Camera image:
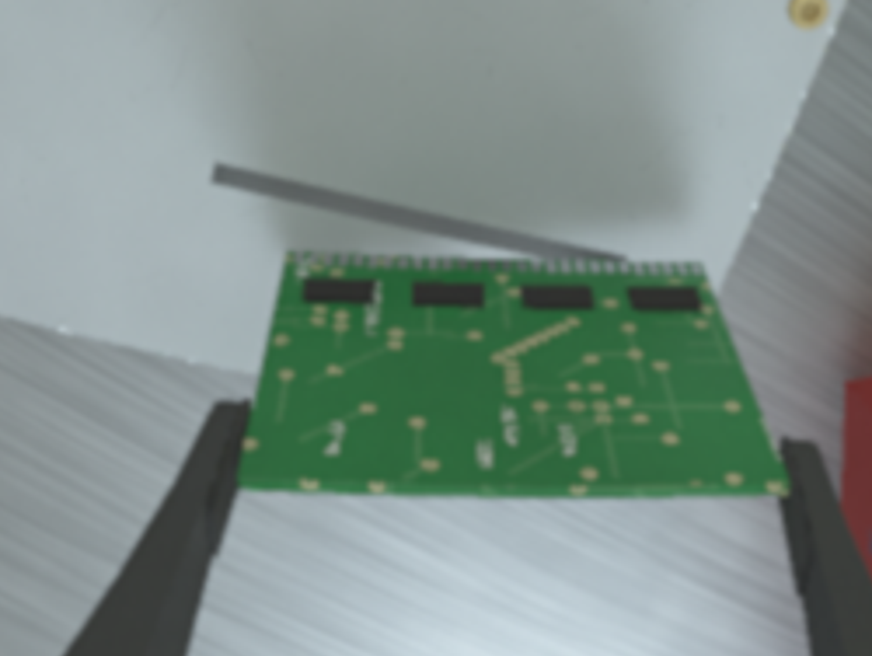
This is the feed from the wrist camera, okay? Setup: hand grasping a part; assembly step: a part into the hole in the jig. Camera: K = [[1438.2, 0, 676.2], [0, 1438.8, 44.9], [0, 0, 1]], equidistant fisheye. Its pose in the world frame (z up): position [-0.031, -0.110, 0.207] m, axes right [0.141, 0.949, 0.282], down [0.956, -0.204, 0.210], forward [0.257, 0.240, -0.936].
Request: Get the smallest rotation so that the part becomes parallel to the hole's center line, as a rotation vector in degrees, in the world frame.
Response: [-3, 8, 1]

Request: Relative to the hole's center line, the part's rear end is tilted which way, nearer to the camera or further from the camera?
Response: Nearer

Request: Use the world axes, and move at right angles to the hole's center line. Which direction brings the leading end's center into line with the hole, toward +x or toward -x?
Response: -x

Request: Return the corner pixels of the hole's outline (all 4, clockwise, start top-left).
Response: (214, 161), (628, 256), (621, 275), (209, 182)

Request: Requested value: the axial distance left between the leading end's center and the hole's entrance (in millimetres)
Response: 2 mm

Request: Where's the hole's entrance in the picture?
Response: (424, 222)

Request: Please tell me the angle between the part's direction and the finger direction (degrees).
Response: 7°

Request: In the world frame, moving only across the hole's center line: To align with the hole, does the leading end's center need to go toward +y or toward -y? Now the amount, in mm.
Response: -y, 8 mm

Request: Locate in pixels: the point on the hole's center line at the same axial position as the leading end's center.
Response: (425, 230)

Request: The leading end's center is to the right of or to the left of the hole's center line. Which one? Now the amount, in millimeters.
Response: Right, 9 mm

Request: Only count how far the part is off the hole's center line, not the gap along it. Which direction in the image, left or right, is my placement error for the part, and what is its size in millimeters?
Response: Right, 9 mm

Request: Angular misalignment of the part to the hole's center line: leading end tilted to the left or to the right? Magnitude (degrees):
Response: Right, 3°

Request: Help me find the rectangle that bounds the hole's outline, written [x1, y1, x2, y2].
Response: [209, 161, 628, 275]

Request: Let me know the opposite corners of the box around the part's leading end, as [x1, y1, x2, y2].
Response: [292, 250, 695, 272]

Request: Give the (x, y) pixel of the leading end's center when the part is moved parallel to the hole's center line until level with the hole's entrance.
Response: (493, 253)

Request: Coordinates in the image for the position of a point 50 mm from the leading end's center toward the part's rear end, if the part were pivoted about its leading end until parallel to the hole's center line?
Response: (546, 507)

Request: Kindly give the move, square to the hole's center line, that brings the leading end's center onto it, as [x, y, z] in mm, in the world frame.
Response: [-7.0, -8.5, 0.5]

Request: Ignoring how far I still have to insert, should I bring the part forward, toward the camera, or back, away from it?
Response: I should bring it forward.

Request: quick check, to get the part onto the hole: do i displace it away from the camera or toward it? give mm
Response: toward the camera, 7 mm

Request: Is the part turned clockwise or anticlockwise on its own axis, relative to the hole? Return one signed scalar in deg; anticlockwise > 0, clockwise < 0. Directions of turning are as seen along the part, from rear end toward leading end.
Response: 15

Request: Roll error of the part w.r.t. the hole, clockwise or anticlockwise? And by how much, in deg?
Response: Anticlockwise, 15°

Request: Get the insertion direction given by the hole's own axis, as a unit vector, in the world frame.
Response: [-0.19, 0.09, -0.98]

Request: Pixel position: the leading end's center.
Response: (495, 262)

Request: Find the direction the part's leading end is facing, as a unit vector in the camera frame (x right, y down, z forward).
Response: [-0.15, -0.29, 0.95]

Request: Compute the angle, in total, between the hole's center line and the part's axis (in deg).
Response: 8°
